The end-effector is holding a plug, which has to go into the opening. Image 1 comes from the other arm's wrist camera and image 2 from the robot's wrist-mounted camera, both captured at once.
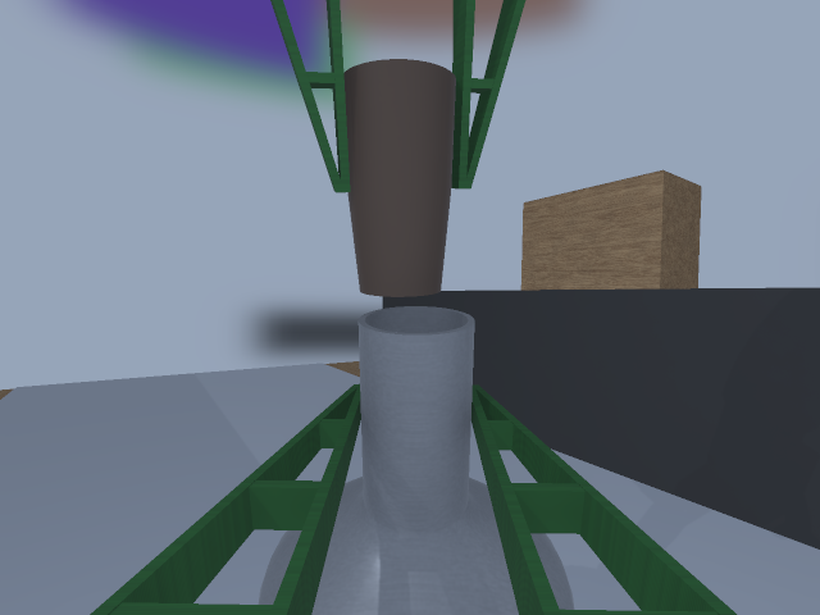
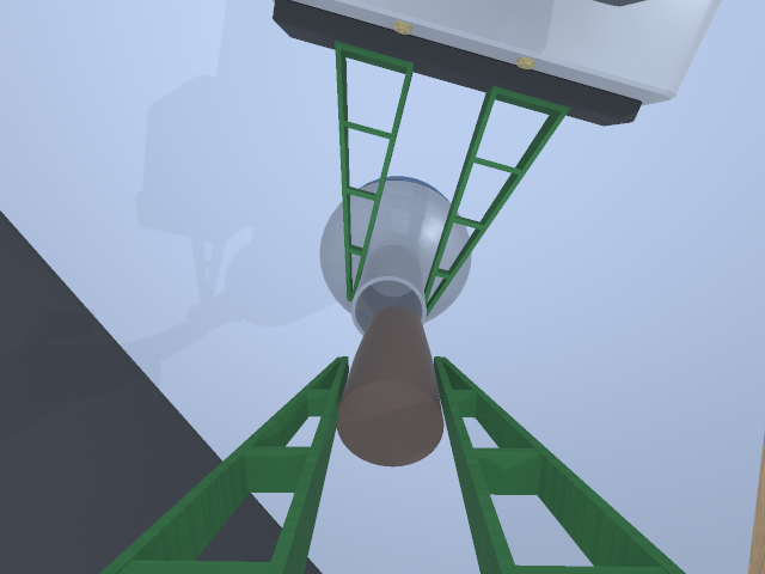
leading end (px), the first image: (400, 290)
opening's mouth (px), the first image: (416, 318)
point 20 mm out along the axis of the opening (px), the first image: (416, 221)
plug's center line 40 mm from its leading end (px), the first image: (398, 89)
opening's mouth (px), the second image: (388, 312)
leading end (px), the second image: (395, 332)
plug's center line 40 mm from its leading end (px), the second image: (389, 421)
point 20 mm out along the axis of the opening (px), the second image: (385, 341)
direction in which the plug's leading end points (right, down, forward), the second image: [0.06, -0.36, 0.93]
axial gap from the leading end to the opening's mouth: 5.4 mm
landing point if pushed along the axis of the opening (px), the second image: (396, 324)
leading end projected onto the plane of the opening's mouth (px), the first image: (400, 314)

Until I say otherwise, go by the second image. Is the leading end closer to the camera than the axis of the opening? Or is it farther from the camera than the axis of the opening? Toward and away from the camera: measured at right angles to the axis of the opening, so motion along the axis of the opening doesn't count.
farther

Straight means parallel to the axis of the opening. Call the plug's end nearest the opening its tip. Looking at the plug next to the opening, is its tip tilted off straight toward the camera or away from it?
Its tip is tilted off toward the camera.

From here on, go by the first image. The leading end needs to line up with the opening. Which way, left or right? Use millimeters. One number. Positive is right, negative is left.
3.4

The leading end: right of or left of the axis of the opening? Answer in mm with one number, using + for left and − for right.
3.4
